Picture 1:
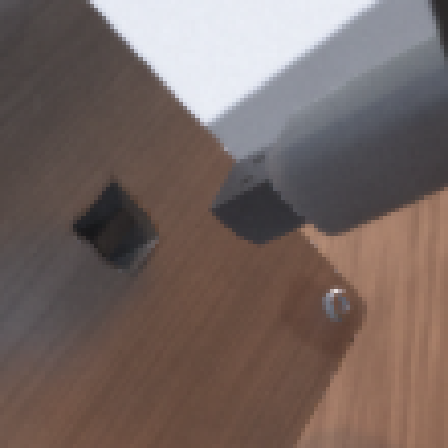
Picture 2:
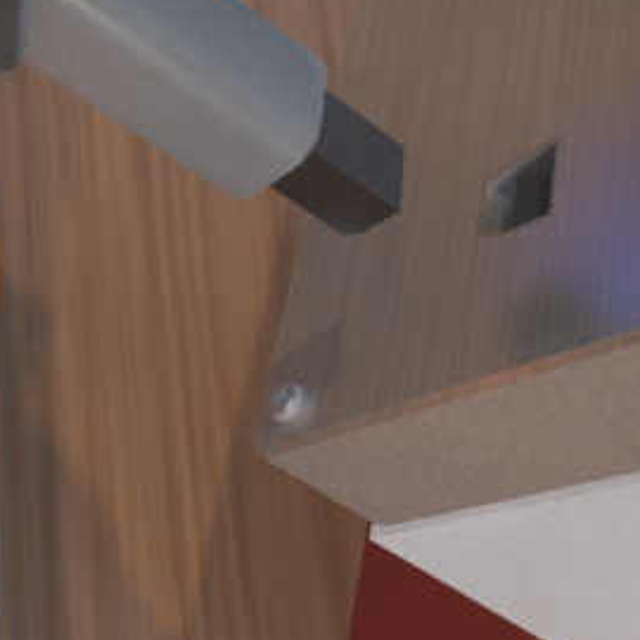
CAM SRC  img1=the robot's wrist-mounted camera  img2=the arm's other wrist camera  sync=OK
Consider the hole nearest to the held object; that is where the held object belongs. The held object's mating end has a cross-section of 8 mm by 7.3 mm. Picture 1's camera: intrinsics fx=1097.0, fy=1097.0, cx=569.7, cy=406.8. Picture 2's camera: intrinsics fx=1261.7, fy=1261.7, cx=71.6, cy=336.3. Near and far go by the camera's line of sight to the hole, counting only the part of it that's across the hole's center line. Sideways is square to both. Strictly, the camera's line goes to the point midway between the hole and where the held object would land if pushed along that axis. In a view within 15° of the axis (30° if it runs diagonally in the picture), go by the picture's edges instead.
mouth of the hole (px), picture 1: (120, 229)
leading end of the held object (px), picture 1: (244, 208)
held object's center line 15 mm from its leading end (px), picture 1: (333, 164)
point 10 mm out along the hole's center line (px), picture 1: (171, 203)
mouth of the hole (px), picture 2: (517, 192)
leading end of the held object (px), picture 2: (375, 197)
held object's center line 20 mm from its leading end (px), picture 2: (214, 86)
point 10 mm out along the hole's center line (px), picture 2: (446, 137)
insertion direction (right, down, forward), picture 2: [0.80, 0.47, 0.38]
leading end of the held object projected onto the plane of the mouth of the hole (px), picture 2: (460, 260)
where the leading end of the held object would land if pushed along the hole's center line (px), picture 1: (183, 237)
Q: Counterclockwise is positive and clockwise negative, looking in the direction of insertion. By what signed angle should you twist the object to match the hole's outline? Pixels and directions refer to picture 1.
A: -6°
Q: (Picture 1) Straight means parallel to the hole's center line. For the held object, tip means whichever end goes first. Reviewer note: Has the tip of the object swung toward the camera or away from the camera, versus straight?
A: The tip has swung 2° toward the camera.
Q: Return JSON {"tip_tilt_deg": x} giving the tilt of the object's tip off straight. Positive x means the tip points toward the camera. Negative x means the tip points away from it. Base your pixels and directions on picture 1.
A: {"tip_tilt_deg": 2}
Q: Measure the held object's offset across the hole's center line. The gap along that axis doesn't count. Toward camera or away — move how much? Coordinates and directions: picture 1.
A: 7.3 mm toward the camera.
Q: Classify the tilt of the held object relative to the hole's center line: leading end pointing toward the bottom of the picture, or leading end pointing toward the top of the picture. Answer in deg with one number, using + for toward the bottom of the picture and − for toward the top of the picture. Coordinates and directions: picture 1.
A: 0
